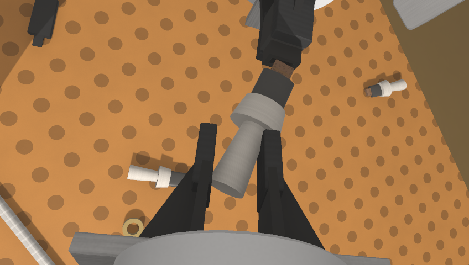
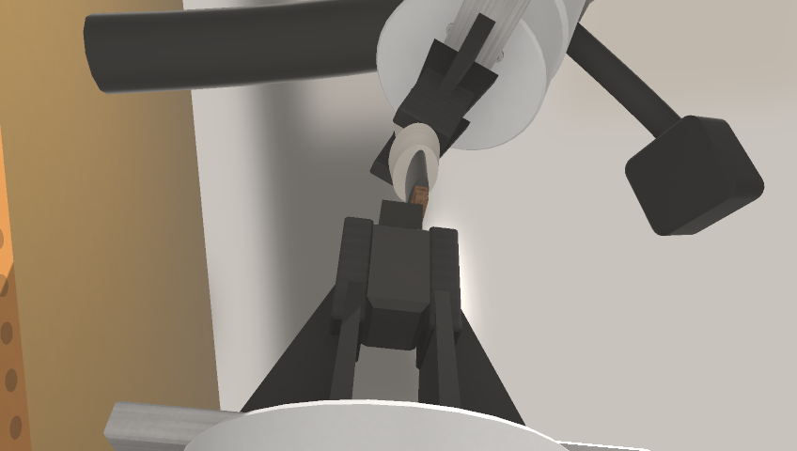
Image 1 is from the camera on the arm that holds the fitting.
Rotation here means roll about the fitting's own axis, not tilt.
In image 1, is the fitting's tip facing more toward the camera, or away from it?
away
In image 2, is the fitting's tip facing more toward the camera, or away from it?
toward
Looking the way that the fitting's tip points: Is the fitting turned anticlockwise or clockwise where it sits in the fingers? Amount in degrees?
clockwise, 9°
